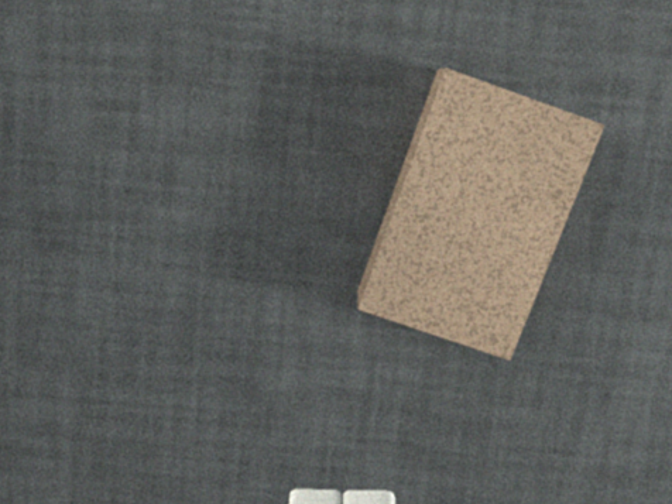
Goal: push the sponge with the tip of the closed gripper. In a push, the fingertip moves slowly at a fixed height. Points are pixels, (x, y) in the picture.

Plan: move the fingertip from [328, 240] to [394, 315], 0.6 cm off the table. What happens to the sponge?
It slides, and turns counterclockwise by about 25° (seen from above).
